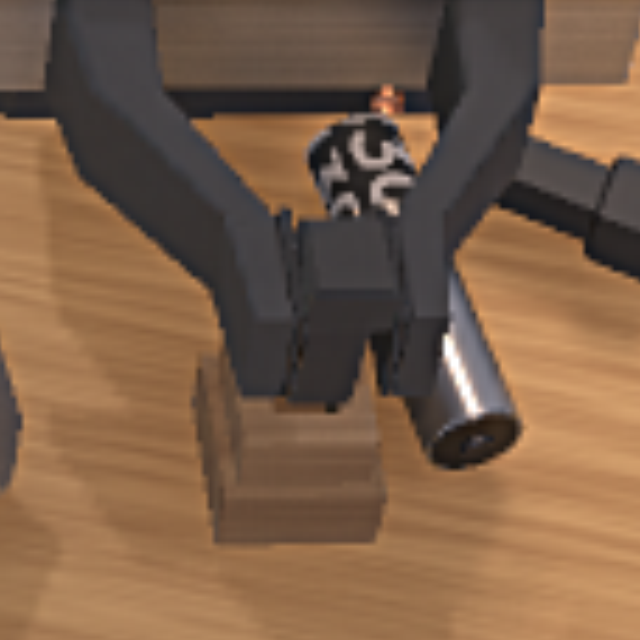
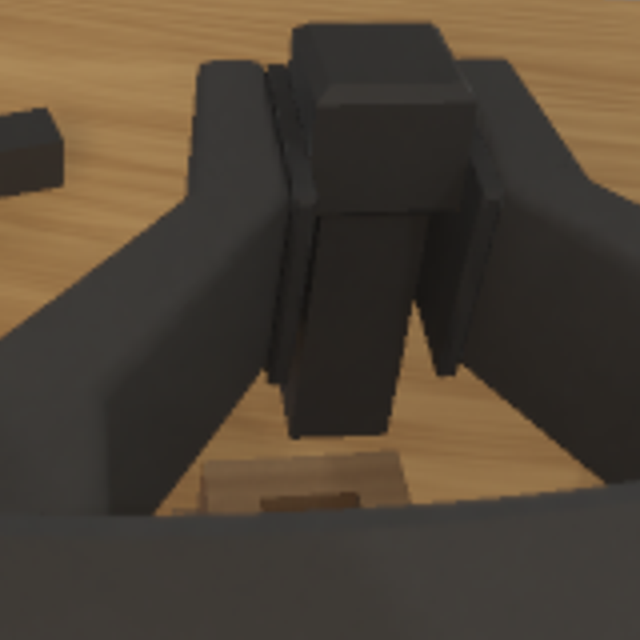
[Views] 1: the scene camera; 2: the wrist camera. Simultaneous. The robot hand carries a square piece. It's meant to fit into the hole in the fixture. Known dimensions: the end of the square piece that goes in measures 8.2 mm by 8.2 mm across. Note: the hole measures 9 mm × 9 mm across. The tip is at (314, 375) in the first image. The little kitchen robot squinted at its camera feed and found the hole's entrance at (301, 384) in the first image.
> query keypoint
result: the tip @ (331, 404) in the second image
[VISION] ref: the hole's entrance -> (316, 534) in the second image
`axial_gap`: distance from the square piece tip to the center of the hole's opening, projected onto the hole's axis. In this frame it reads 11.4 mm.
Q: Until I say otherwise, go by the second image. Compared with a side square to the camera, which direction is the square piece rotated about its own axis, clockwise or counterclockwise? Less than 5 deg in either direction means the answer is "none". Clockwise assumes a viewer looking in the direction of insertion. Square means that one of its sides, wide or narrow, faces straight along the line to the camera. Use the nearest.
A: Counterclockwise
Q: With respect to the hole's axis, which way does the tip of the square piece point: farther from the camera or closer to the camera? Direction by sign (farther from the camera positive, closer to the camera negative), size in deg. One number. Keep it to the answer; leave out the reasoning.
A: -5
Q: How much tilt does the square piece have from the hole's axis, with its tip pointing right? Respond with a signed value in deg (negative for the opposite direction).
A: 2
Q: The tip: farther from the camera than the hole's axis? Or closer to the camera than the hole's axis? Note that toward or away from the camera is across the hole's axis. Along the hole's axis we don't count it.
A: Farther
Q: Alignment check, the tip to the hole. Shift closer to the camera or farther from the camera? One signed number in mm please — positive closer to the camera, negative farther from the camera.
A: 5.5
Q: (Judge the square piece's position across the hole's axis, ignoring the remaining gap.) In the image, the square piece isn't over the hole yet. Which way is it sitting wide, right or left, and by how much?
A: Left, 1.3 mm
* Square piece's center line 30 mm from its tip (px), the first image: (346, 270)
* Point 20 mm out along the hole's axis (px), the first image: (320, 302)
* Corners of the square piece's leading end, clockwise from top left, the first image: (280, 347), (341, 346), (349, 404), (288, 405)
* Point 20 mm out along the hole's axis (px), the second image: (350, 386)
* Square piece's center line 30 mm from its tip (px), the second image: (376, 102)
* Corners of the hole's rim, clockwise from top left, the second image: (259, 498), (358, 491), (375, 571), (271, 579)
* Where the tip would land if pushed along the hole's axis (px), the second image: (313, 484)
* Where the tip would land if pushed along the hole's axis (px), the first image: (304, 421)
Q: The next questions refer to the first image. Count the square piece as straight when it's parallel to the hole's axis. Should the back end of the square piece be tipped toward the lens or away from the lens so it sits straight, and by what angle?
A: Away from the lens, 5°
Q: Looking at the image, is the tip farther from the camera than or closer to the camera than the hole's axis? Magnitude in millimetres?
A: Closer, 5.5 mm
